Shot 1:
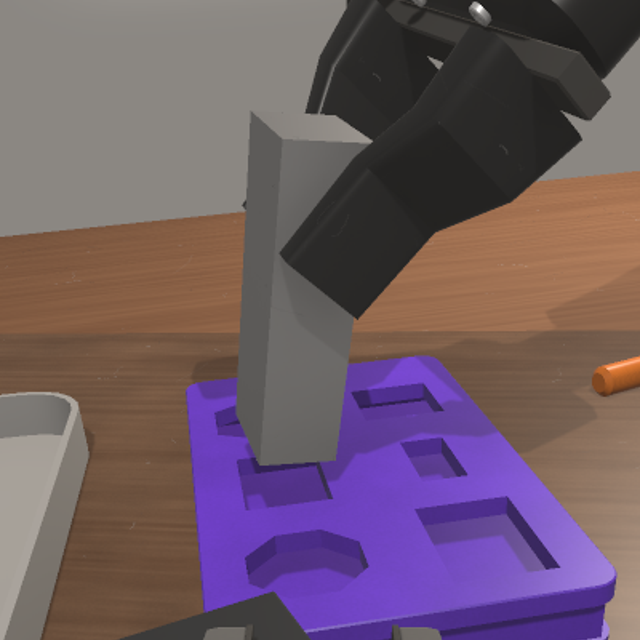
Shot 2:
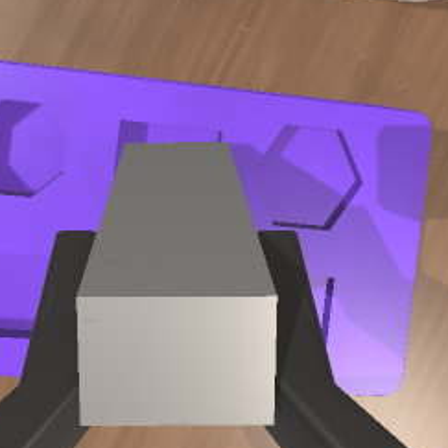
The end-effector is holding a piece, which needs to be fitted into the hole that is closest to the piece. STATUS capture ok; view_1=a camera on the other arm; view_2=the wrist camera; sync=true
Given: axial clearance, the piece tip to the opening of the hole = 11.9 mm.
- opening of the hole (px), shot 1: [282, 478]
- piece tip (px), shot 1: [283, 436]
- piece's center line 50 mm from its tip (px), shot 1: [299, 253]
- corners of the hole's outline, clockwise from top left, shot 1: [236, 459], [314, 449], [333, 498], [245, 510]
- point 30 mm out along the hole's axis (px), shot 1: [272, 376]
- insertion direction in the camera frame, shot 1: [0.06, 0.85, 0.52]
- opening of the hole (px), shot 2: [167, 163]
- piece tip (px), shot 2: [176, 177]
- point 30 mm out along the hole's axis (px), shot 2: [179, 185]
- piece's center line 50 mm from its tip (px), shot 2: [176, 266]
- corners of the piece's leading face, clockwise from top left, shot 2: [125, 142], [227, 142], [227, 212], [126, 212]
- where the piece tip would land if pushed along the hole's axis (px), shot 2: [171, 169]
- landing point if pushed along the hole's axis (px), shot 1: [287, 475]
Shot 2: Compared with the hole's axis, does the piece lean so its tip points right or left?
right
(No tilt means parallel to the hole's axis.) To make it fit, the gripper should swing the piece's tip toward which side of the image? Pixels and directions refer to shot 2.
Left
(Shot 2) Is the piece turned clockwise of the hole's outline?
No.
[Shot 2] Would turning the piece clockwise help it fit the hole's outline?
Yes.
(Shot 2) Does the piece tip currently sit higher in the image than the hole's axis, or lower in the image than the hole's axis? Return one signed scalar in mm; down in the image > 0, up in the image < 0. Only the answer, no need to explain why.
1.9
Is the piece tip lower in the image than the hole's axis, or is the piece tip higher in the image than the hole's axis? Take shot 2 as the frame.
lower
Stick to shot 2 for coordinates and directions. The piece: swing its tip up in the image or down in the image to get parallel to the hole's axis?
down
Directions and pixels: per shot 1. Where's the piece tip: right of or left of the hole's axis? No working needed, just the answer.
right
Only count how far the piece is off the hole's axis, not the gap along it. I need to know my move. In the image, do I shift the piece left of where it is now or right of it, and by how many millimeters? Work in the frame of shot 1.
Left of it, 1.5 mm
